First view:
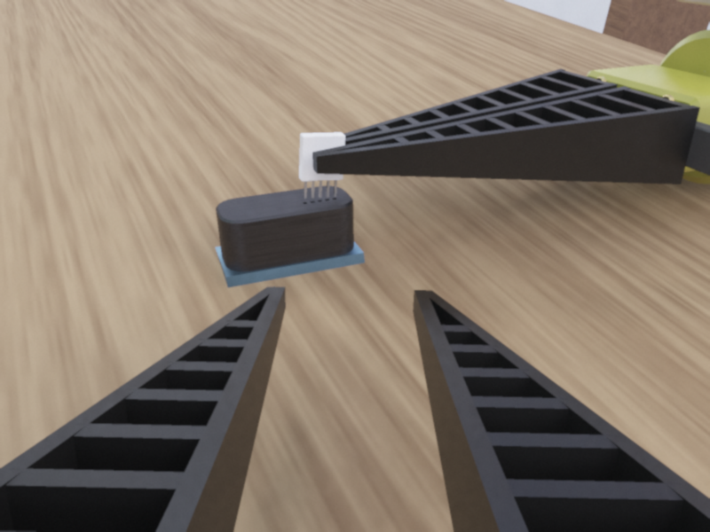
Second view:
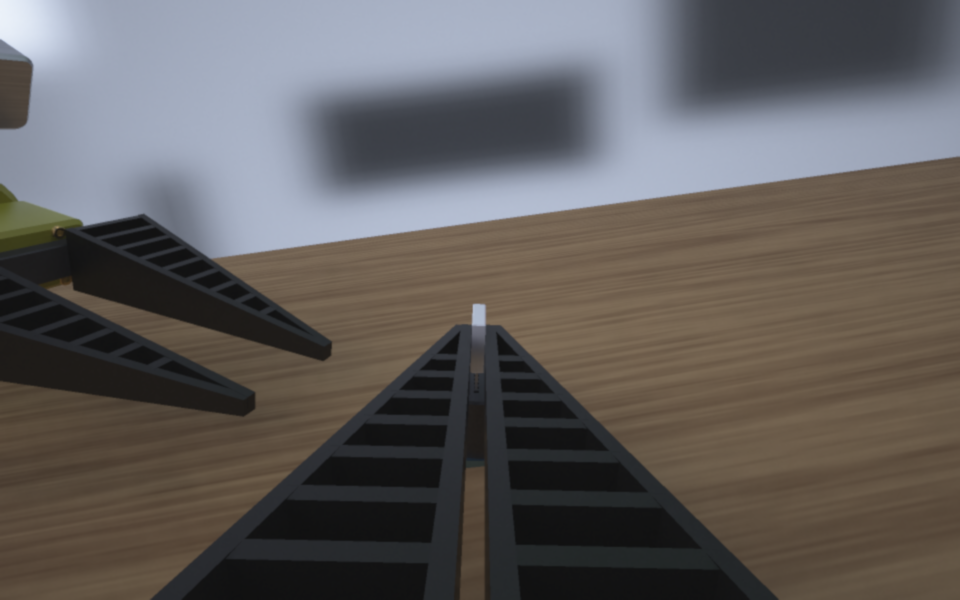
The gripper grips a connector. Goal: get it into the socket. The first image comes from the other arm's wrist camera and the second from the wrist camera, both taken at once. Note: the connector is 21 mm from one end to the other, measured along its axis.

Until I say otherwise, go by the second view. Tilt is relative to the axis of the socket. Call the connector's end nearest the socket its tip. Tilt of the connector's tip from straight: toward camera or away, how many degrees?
Away, 5°
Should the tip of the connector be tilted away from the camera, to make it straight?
No
